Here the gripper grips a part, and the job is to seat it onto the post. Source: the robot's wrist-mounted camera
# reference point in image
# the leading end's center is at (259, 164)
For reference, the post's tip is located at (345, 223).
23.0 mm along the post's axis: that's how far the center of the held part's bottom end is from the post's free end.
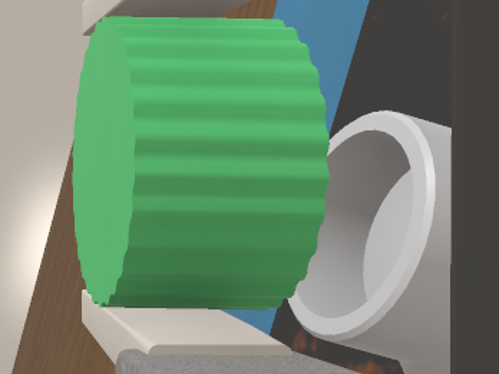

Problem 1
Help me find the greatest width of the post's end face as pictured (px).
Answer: 228 px
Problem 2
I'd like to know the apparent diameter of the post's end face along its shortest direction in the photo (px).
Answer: 130 px
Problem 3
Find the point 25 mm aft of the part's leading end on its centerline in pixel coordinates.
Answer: (124, 162)
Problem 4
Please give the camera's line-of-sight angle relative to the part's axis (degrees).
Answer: 68°
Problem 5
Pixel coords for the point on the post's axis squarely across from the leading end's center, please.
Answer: (235, 191)
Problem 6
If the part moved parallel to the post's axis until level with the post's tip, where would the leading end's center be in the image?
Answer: (375, 197)
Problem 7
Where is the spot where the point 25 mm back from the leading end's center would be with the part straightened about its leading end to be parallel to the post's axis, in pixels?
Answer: (131, 127)
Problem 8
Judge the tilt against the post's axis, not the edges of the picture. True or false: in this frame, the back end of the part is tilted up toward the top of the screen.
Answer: False
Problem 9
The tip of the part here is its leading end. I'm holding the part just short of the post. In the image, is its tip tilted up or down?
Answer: Up
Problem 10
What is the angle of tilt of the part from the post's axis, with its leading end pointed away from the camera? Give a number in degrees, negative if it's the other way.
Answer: -2
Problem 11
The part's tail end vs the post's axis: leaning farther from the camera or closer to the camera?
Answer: farther
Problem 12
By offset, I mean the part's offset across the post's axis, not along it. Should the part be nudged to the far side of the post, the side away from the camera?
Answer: Yes
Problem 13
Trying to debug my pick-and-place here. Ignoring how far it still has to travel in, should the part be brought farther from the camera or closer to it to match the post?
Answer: Farther
